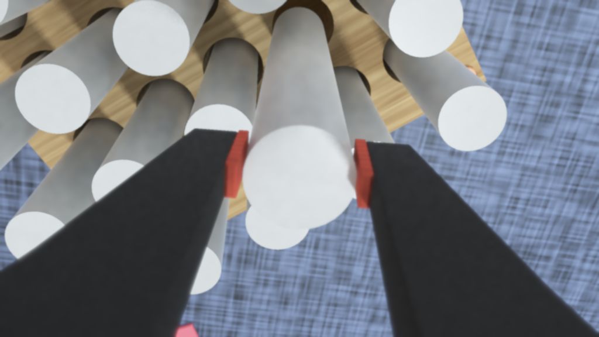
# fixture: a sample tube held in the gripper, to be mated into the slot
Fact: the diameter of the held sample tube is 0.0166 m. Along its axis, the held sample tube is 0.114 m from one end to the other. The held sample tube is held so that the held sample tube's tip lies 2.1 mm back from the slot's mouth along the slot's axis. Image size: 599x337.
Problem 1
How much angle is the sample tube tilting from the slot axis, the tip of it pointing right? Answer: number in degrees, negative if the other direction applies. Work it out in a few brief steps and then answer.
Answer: Tip at [298, 32]
50 mm back along its center line: [299, 70]
If it were straight, that would be at [309, 75]
The difference has a component of 10.2 px left
At about 4.04 px/mm, that's 10.2 / 4.04 = 2.5 mm
Its back end leans asin(2.5 / 50) = 3° that way, so its tip points right
Final answer: 3
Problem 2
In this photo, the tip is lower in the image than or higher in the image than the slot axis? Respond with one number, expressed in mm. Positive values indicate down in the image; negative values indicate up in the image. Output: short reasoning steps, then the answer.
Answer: Tip at [298, 32], slot at [303, 26]
Gap along the axis ≈ 2.1 mm
Pushed straight in, it lands at [298, 31]
Its miss has a component of 5.1 px down in the image
Scale that way ≈ 3.07 px/mm
Offset = 5.1 / 3.07 = 1.7 mm
Final answer: 1.7
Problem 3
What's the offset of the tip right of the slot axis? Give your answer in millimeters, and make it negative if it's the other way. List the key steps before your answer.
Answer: Tip at [298, 32], slot at [303, 26]
Gap along the axis ≈ 2.1 mm
Pushed straight in, it lands at [298, 31]
Its miss has a component of 4.7 px left
Scale that way ≈ 3.04 px/mm
Offset = 4.7 / 3.04 = 1.5 mm
Final answer: -1.5
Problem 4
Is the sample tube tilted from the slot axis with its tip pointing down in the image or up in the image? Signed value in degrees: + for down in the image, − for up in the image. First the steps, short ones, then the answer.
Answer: Tip at [298, 32]
50 mm back along its center line: [299, 70]
If it were straight, that would be at [309, 75]
The difference has a component of 4.7 px up in the image
At about 3.95 px/mm, that's 4.7 / 3.95 = 1.2 mm
Its back end leans asin(1.2 / 50) = 1° that way, so its tip points down in the image
Final answer: 1
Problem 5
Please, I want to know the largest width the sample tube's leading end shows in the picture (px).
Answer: 46
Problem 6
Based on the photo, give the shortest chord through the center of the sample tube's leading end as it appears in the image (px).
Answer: 45
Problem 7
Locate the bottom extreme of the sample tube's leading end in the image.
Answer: [298, 55]
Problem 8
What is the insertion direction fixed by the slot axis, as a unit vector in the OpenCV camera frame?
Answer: [-0.05, -0.42, 0.90]
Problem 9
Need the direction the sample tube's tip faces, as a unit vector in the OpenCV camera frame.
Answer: [0.00, -0.40, 0.92]
